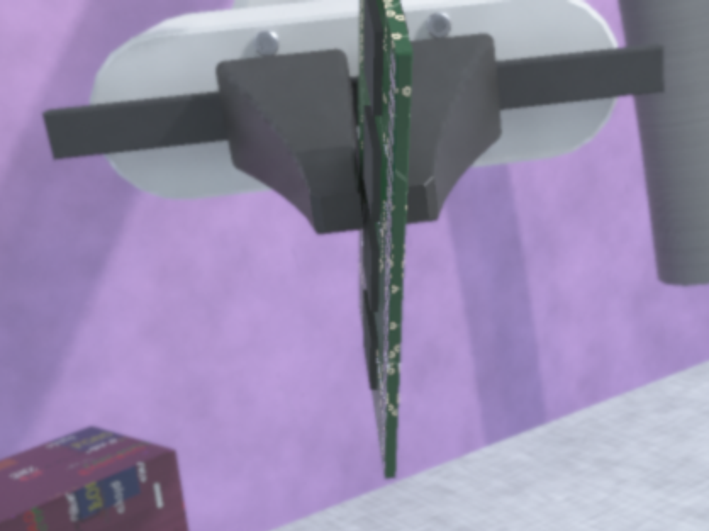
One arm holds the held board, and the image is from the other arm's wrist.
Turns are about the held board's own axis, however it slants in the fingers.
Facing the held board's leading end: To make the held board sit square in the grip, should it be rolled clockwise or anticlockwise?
anticlockwise
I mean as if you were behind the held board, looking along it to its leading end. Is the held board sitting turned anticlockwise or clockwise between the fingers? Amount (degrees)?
anticlockwise, 7°
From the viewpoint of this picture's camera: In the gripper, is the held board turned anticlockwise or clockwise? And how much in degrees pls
clockwise, 7°
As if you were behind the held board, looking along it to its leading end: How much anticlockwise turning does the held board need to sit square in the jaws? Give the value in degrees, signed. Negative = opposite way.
-7
